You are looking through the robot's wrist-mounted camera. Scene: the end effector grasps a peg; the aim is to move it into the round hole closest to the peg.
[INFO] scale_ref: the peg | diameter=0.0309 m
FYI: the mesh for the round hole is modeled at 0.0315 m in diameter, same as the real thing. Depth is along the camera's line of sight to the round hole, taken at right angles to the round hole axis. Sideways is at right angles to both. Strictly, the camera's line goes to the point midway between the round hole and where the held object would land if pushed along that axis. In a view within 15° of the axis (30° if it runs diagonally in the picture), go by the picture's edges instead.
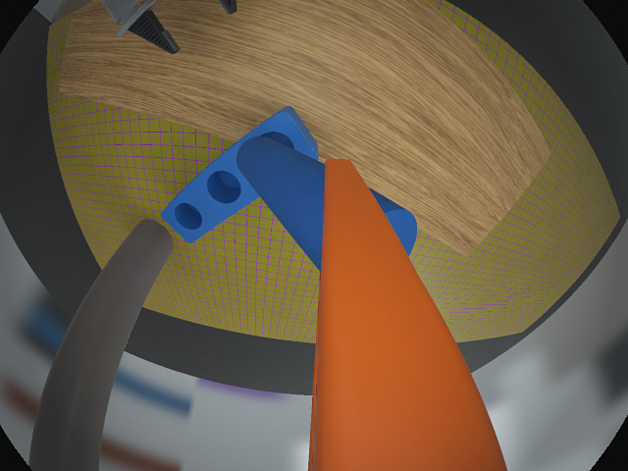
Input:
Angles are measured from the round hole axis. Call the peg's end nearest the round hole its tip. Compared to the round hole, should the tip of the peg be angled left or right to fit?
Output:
Right.
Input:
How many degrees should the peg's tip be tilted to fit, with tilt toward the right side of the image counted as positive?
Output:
22°
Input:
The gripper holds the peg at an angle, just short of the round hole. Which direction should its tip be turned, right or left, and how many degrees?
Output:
Right, 22 degrees
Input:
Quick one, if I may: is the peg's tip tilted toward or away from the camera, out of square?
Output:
Away
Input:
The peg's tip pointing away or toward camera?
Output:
away
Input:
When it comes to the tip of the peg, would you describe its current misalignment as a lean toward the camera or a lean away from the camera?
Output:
Away
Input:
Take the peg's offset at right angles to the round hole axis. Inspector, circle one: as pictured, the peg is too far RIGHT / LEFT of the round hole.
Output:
Left
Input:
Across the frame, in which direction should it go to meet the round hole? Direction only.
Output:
right
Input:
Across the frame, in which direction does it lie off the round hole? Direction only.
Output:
left
